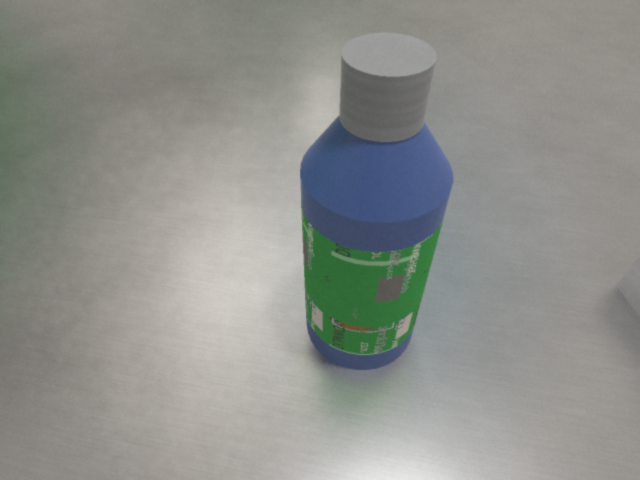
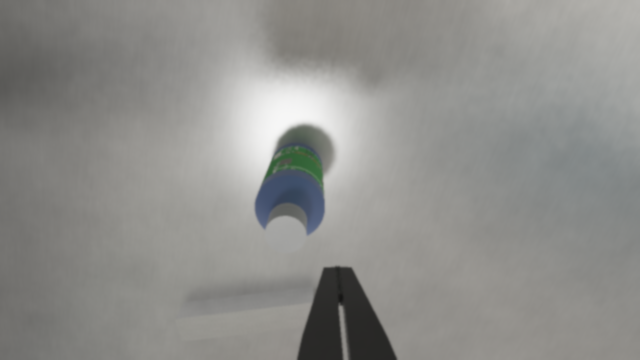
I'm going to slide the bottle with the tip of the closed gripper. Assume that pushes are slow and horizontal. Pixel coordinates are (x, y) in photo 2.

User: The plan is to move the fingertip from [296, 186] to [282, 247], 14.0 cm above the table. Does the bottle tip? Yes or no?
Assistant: Yes
